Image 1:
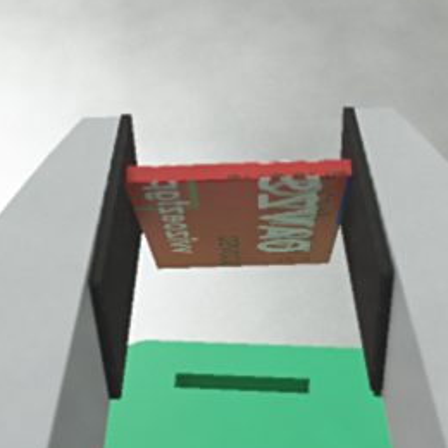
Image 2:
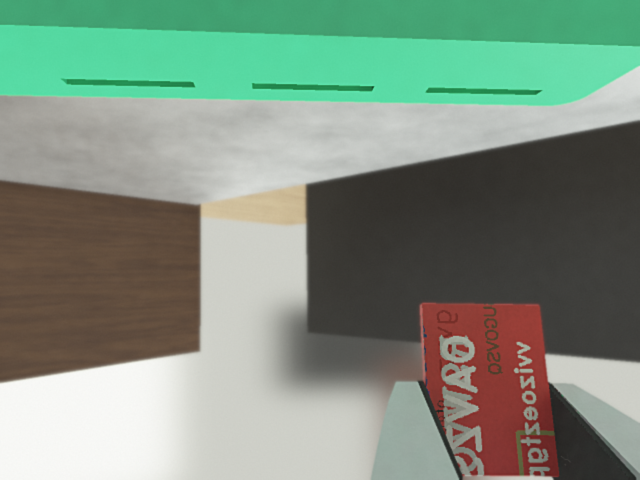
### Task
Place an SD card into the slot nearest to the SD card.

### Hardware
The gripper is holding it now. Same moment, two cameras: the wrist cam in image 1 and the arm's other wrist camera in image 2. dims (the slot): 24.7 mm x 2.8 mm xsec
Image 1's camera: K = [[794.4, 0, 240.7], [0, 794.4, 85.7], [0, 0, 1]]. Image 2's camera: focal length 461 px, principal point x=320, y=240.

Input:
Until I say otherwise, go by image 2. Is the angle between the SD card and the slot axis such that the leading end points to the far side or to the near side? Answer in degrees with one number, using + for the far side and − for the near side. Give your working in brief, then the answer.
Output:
If it were straight, the SD card would be seen about 94° from end-on
It's seen about 83° from end-on
Its tail end leans 94 - 83 = 11° to the near side, so its leading end points to the far side
Answer: 11
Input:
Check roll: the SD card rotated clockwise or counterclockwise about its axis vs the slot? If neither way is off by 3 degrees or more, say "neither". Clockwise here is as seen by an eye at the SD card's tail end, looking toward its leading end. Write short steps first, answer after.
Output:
Across its leading end, its midline runs from x=420, y=303 to x=537, y=305
Matched to the slot, that would run from x=422, y=302 to x=534, y=305
So it's rolled about 5° counterclockwise
Answer: Counterclockwise
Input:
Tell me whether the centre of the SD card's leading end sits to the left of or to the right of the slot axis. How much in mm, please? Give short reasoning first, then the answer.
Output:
Leading end at x=479, y=304, slot at x=483, y=91
Gap along the axis ≈ 44.5 mm
Pushed straight in, it lands at x=470, y=94
Its miss has a component of 13.9 px left
Scale that way ≈ 5.03 px/mm
Offset = 13.9 / 5.03 = 2.8 mm
Answer: 2.8 mm left
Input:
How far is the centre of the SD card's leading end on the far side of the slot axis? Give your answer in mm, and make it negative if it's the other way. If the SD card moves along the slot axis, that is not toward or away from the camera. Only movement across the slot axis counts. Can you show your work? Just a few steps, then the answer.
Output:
Image 2: leading end at x=479, y=304, slot at x=483, y=91
Image 1: leading end at x=242, y=259, slot at x=241, y=383
Let g be the gap along the axis, d the offset away from image 2's camera, and s the offset to the right in image 2
s ≈ -2.8 mm
In image 2 it looks 41.8 mm out along the axis: 0.94 g + 0.35 d = 41.8
In image 1 it looks 16.0 mm out along the axis: 0.33 g + 0.92 d - 0.22 s = 16.0
Solving: g = 44.1 mm, d = 0.9 mm
Answer: 0.9
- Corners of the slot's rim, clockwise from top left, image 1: x=175, y=372, x=309, y=378, x=309, y=393, x=173, y=387
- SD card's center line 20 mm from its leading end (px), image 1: x=240, y=210
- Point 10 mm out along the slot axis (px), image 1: x=238, y=362
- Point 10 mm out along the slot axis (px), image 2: x=485, y=137
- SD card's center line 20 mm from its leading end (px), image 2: x=487, y=407
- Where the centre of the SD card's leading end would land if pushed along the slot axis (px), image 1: x=254, y=374
